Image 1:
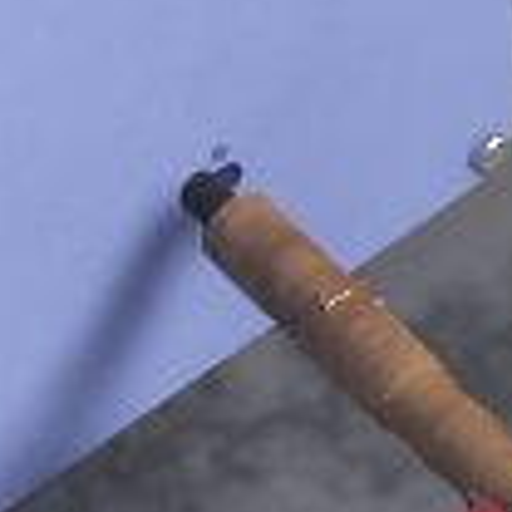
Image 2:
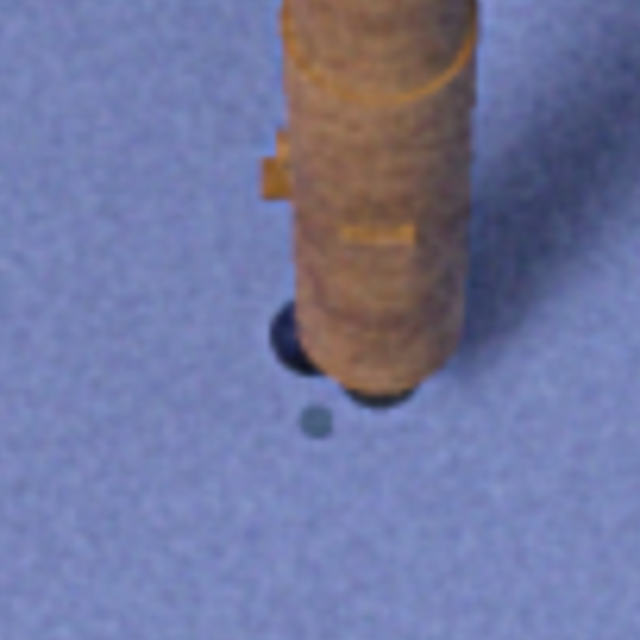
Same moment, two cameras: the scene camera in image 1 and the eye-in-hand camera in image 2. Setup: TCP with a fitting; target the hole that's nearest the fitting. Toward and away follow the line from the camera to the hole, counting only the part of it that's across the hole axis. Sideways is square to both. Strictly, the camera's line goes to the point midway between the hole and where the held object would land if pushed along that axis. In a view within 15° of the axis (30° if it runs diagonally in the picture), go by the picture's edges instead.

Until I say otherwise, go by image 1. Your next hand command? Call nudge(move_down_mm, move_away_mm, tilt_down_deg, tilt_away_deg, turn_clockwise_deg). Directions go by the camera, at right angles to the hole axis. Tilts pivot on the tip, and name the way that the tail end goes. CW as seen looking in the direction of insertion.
nudge(-2.4, 3.7, 0, 0, 0)
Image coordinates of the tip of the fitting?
(196, 187)
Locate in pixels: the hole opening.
(223, 183)
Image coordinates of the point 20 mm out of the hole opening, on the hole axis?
(336, 291)
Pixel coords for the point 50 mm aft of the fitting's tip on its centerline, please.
(490, 471)
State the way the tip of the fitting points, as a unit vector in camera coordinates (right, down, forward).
[-0.66, -0.58, 0.47]
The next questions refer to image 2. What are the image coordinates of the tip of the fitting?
(379, 372)
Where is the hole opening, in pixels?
(317, 334)
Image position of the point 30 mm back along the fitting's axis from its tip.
(379, 98)
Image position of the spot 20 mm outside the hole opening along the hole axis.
(309, 158)
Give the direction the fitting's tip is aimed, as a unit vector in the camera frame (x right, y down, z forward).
[0.00, 0.27, 0.96]
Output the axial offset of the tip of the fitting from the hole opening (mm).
0.2 mm
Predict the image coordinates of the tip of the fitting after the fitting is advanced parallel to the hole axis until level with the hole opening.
(379, 373)
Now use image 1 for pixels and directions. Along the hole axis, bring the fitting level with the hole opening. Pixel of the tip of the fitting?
(195, 186)
